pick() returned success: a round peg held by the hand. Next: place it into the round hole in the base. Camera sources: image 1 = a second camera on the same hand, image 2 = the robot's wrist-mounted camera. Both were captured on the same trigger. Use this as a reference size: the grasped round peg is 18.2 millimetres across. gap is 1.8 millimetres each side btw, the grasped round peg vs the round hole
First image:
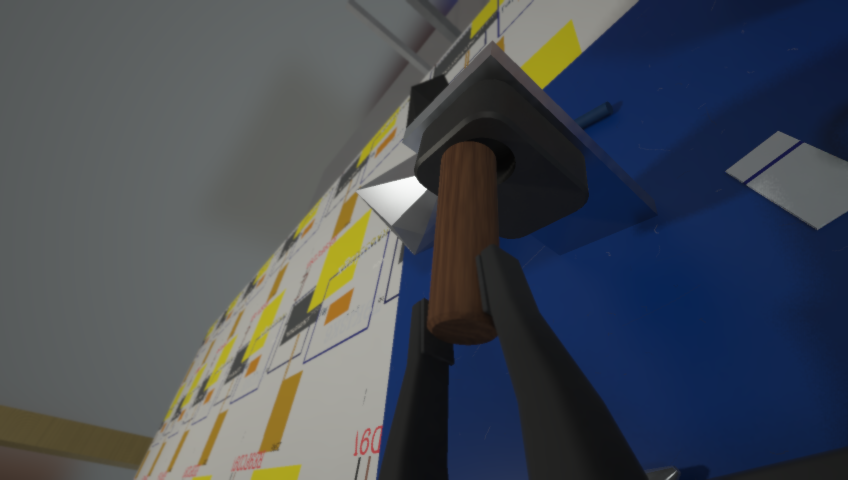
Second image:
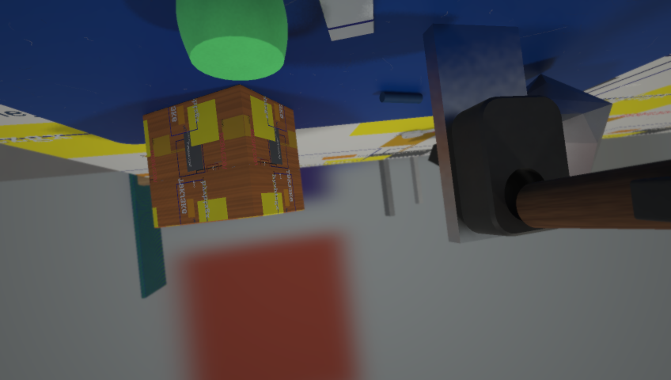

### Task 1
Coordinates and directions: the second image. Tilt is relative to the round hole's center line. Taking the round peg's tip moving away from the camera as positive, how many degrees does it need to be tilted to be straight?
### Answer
-3°
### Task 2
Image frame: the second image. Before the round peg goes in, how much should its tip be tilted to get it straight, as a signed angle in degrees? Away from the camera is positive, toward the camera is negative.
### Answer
-3°
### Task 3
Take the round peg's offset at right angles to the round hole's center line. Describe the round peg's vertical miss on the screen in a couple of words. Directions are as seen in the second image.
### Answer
Too far down
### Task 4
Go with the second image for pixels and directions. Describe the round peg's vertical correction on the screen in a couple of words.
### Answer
Move it up
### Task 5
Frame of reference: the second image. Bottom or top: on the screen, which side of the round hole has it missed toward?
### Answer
bottom
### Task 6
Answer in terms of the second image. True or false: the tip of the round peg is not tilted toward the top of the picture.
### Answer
True
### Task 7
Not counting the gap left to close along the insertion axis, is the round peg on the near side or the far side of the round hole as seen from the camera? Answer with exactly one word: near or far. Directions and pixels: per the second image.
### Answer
far
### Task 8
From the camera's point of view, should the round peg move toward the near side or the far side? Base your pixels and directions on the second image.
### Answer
Toward the near side.
